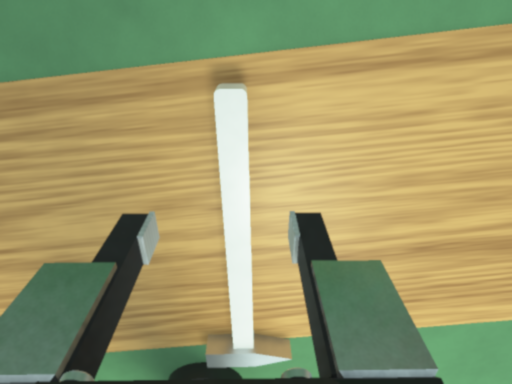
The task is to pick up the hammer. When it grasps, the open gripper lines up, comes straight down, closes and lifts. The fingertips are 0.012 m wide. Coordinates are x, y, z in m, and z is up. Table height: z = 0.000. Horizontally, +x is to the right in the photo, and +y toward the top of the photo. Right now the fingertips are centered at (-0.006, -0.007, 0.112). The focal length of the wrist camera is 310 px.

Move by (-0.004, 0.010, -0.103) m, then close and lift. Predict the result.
It swings in the fingers, since they grip too far from its center of mass.

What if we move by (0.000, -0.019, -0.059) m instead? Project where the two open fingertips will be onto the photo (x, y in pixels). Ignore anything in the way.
(190, 190) and (275, 189)

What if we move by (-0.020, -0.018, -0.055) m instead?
(152, 192) and (239, 192)
